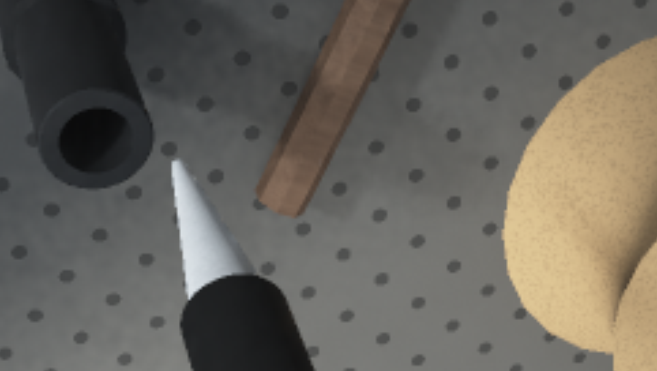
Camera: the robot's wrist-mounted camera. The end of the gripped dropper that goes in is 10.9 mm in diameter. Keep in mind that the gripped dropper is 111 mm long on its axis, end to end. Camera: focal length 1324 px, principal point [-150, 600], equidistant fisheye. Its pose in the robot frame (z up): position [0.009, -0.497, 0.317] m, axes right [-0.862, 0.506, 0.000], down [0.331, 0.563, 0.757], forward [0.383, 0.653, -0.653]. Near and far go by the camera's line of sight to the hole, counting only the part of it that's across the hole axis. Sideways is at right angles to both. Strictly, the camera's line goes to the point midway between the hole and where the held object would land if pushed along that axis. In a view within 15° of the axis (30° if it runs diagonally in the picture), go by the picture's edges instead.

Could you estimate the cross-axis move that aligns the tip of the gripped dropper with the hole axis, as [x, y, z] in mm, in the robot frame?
[10.4, -1.4, 0.0]
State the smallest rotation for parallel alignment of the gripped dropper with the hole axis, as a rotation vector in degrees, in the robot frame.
[0, 0, 0]
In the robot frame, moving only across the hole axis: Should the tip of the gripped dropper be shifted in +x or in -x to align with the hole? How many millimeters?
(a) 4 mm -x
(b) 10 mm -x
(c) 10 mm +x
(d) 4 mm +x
c
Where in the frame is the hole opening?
[96, 141]
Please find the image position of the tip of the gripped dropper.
[178, 166]
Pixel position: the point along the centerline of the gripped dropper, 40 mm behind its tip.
[240, 334]
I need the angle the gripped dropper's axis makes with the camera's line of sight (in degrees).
33 deg
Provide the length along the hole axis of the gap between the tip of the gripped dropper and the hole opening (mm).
14 mm
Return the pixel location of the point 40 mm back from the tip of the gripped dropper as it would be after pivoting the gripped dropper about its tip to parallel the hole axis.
[240, 334]
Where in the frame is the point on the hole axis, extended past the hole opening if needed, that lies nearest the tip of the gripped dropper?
[110, 186]
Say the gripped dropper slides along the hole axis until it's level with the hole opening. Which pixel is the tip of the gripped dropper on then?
[161, 121]
